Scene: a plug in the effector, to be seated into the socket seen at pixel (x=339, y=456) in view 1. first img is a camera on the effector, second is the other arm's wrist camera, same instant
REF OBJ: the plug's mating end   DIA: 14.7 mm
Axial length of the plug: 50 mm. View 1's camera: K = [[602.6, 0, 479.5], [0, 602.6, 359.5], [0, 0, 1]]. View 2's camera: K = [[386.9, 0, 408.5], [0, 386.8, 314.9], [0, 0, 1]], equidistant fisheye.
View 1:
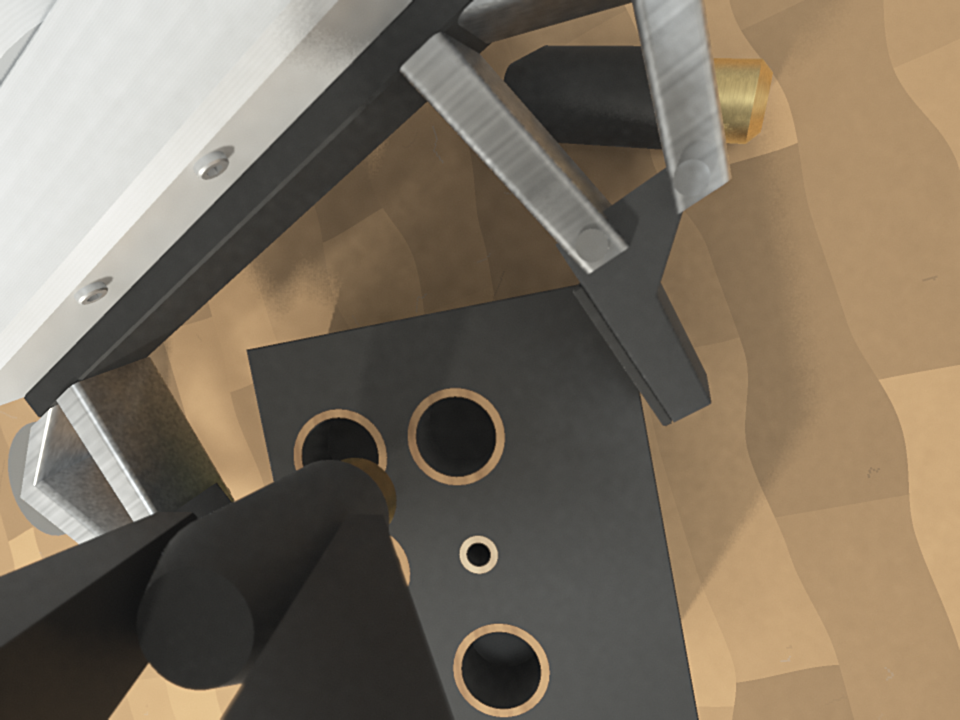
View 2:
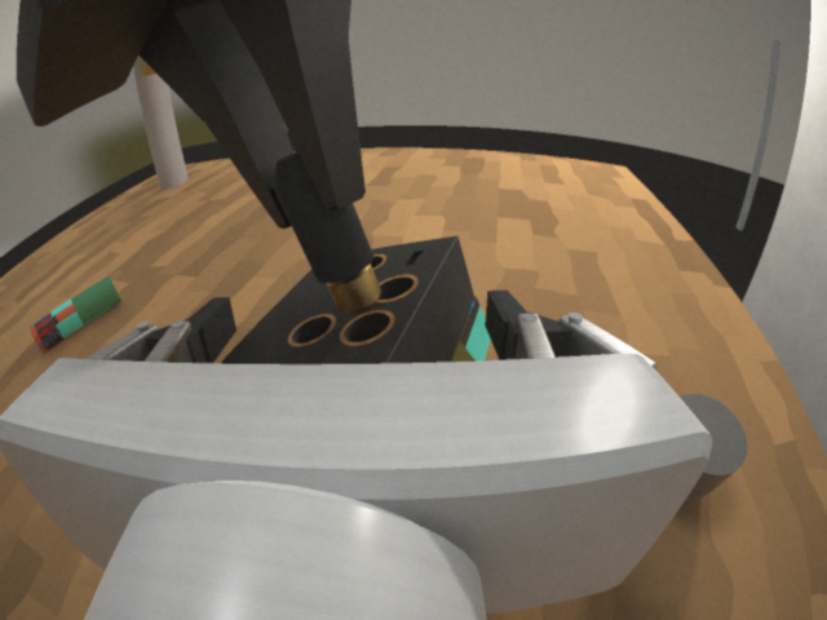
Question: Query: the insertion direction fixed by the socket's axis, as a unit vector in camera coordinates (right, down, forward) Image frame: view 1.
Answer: [0.10, -0.06, 0.99]

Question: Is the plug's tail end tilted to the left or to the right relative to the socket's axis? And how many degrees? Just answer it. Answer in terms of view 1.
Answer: left, 1.2°

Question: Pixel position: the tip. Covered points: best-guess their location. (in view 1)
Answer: (359, 496)

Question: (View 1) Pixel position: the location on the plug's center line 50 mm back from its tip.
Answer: (196, 627)

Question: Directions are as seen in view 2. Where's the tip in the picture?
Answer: (361, 303)

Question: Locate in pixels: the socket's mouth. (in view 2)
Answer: (366, 327)

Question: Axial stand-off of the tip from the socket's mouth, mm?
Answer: 4.1 mm

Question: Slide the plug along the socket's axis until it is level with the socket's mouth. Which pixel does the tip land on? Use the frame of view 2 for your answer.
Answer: (366, 314)

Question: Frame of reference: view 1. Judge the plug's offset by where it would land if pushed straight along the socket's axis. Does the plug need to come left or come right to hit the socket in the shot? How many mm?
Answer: Left, 5.0 mm

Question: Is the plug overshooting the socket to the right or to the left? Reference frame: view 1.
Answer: right

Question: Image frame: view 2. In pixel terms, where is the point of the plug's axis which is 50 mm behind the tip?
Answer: (296, 154)

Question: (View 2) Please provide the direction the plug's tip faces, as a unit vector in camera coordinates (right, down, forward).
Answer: [0.30, 0.79, 0.53]

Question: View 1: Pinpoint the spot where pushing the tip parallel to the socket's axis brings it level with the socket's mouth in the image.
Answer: (366, 490)

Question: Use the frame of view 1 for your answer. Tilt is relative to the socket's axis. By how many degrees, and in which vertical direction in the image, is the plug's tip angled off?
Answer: 1.8° down

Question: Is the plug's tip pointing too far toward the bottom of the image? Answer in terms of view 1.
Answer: Yes

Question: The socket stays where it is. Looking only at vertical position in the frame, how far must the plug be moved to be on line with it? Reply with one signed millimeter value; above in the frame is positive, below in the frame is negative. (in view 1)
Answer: +6.1 mm

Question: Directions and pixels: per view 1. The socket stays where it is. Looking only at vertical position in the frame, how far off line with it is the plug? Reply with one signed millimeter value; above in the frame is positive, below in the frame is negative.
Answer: -6.1 mm

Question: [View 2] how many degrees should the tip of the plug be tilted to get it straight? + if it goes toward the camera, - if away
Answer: +2.1°

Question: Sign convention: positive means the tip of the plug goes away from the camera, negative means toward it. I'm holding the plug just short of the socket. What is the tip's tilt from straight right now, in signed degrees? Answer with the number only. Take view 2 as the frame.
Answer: 2.1
